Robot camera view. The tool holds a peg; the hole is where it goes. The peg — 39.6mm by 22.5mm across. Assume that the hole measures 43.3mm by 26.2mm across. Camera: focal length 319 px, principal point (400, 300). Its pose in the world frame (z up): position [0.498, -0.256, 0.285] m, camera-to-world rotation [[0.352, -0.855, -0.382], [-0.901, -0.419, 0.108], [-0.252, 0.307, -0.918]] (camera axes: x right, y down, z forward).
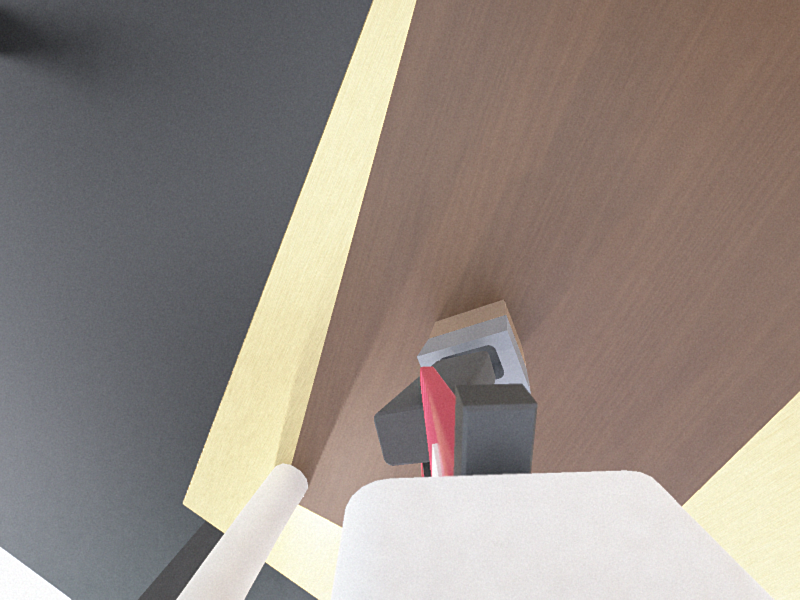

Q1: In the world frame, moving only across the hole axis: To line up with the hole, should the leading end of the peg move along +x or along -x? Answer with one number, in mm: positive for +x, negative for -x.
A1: 0.5
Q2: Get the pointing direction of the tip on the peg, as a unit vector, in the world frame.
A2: [-0.21, -0.20, -0.96]
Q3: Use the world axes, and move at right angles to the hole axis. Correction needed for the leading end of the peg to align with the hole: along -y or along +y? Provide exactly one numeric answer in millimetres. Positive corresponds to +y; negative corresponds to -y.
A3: -3.7
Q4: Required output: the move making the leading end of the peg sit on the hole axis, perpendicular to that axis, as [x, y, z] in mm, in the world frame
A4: [0.5, -3.7, 0.3]
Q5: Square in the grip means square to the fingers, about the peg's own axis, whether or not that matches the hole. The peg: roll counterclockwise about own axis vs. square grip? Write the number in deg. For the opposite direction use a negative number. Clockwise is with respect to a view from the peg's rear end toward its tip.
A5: 20
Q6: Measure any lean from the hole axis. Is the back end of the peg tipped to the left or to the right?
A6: left
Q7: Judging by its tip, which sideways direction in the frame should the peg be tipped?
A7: Left
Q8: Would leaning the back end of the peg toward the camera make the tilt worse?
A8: Yes
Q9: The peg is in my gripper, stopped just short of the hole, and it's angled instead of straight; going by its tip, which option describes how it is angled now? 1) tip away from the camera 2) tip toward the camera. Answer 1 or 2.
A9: 1
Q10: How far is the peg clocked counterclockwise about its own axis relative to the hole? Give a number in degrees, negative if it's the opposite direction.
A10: -3
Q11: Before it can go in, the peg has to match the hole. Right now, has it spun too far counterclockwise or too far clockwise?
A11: clockwise
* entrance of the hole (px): (470, 367)
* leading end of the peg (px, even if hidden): (464, 371)
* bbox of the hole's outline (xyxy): [436, 343, 506, 390]
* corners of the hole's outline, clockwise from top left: (436, 359), (493, 343), (506, 376), (449, 390)
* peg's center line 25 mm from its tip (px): (458, 380)
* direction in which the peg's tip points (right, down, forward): [0.35, -0.03, 0.94]
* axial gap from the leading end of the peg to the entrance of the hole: 8.9 mm
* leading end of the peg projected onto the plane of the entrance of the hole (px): (465, 366)
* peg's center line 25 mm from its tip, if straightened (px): (460, 387)
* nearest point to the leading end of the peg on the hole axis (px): (469, 373)
